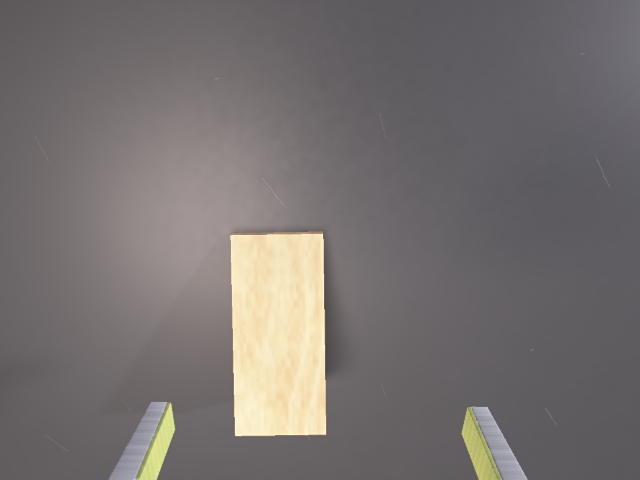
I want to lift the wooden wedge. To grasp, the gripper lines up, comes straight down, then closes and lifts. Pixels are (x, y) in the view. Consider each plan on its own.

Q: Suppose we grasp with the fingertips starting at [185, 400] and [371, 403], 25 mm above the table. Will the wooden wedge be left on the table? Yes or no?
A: No

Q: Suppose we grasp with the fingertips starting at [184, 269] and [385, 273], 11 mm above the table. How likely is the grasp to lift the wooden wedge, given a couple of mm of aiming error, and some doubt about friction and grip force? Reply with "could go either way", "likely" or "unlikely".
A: could go either way

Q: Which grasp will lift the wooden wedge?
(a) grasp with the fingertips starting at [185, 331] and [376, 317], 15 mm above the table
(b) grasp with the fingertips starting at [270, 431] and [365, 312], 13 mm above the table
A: (a)

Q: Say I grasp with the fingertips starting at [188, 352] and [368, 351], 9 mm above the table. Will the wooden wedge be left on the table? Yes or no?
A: No

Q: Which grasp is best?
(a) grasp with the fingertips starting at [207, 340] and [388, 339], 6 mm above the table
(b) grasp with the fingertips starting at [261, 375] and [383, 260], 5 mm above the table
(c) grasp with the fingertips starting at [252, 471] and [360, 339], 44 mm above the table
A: (a)

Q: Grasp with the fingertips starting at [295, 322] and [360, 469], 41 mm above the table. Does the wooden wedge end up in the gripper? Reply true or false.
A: false
